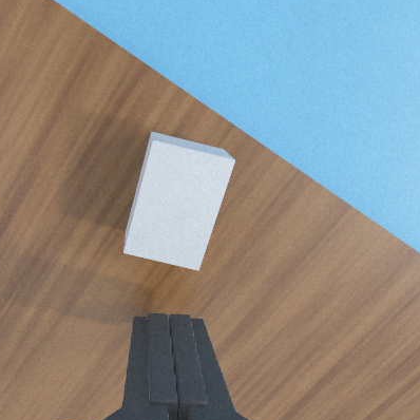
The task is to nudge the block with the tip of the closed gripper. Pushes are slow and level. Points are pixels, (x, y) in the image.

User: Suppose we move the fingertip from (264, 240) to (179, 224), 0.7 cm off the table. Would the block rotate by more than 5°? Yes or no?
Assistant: Yes
